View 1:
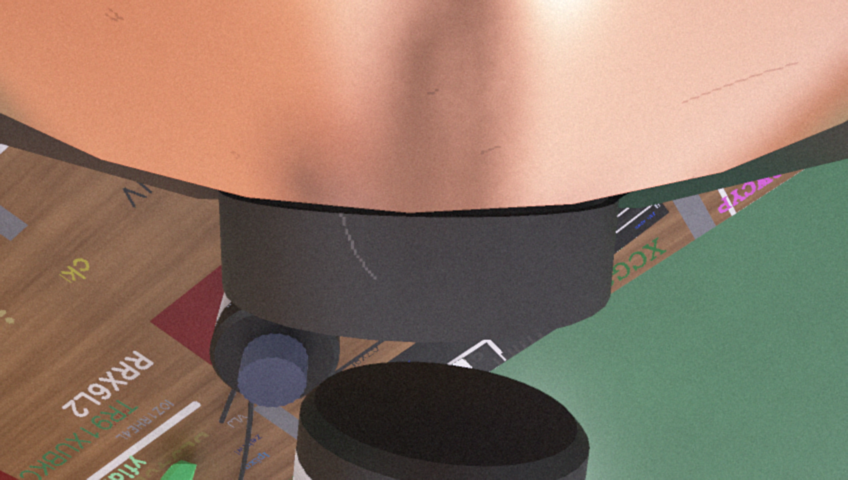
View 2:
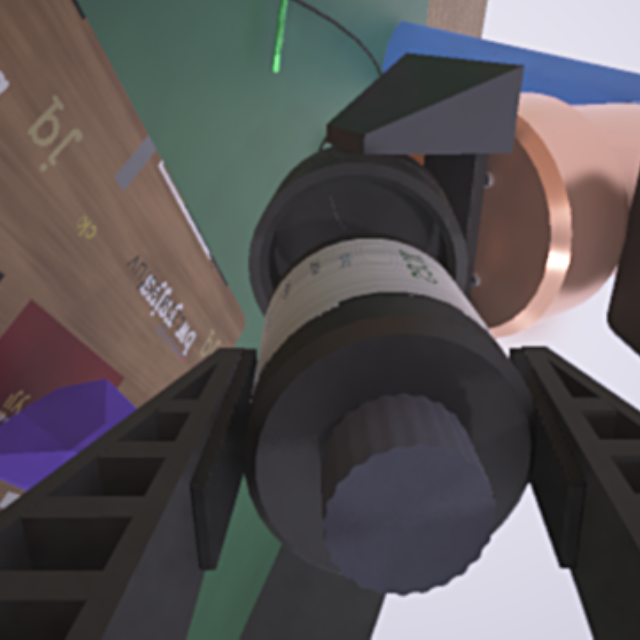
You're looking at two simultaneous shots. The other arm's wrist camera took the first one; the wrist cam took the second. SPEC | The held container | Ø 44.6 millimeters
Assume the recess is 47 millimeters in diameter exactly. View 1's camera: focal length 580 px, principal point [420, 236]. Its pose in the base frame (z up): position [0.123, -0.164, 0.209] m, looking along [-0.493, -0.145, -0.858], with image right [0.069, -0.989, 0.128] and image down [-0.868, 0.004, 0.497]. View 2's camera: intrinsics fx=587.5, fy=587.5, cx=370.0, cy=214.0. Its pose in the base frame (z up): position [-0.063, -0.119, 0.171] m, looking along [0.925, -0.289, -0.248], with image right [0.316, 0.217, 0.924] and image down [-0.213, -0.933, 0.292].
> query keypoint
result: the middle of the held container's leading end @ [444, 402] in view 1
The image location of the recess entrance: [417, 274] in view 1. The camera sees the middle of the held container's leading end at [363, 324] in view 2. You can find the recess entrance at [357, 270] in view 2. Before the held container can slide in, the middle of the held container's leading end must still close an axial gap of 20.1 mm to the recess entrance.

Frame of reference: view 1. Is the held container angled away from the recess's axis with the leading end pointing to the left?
no
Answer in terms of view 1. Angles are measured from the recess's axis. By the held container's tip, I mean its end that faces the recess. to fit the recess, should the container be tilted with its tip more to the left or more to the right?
left
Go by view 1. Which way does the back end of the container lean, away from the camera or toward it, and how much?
Toward the camera, 6 degrees.
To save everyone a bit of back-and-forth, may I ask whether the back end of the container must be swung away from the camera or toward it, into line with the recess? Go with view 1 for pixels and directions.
Away
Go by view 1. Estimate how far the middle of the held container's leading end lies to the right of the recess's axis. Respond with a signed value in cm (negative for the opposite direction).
0.49
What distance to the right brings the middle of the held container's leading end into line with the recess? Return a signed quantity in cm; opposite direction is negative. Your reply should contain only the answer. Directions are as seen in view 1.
-0.49
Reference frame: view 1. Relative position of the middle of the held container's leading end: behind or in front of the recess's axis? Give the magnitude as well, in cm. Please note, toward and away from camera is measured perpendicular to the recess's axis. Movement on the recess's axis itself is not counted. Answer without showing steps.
0.20 cm in front
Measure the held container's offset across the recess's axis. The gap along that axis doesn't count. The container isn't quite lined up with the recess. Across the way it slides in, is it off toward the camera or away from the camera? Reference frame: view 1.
toward
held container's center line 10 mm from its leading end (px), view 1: [438, 463]
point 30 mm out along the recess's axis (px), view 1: [413, 451]
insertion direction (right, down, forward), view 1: [0.02, -0.98, -0.19]
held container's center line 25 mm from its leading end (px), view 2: [376, 378]
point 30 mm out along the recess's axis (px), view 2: [354, 325]
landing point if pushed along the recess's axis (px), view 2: [364, 287]
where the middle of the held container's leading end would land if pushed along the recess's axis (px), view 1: [448, 278]
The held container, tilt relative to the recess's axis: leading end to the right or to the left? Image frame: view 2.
left
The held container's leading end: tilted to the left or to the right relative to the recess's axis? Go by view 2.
left
